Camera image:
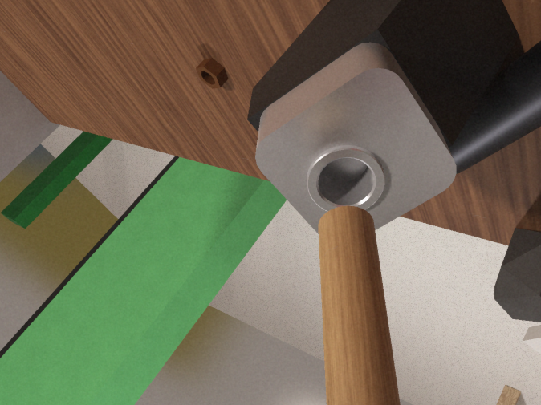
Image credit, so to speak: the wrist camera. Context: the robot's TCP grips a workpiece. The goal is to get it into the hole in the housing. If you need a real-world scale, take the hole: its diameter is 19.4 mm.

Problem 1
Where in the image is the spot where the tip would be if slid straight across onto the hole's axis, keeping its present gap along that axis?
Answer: (351, 225)
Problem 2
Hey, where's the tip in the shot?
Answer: (346, 225)
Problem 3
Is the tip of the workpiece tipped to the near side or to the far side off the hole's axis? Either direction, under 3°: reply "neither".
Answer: Near side
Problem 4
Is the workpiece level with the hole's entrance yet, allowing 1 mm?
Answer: No
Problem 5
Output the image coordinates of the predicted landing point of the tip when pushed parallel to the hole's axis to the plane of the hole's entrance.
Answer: (341, 183)
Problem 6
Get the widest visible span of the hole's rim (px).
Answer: 56 px
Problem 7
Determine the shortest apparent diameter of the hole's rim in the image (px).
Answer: 47 px
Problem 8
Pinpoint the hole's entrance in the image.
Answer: (346, 183)
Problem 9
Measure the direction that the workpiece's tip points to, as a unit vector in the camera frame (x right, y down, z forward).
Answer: [-0.07, -0.72, 0.70]
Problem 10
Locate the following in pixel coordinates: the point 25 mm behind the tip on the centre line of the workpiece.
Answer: (352, 290)
